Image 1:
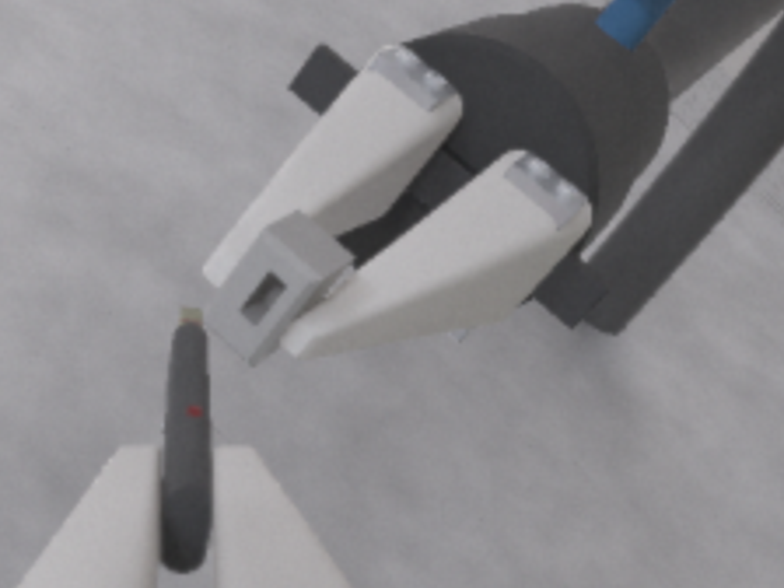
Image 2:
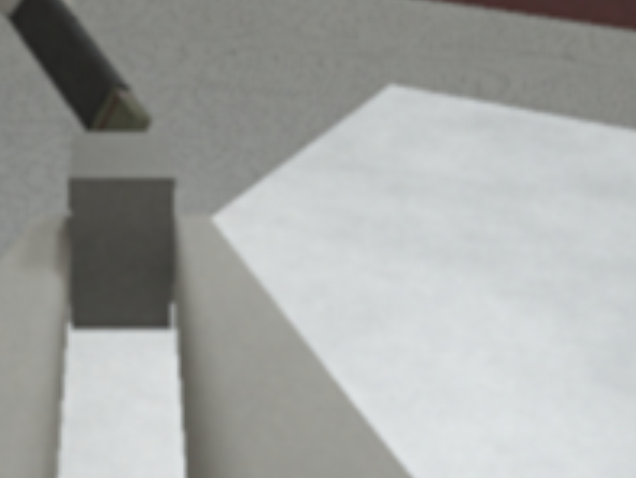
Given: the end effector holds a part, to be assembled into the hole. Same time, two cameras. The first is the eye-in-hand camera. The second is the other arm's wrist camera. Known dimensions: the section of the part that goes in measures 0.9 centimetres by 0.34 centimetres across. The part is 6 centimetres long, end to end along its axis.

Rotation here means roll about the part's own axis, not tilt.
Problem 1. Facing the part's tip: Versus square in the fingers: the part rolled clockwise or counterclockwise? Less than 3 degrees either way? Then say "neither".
counterclockwise
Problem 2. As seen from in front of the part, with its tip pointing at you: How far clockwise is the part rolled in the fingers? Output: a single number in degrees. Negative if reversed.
-8
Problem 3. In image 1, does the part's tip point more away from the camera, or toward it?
away
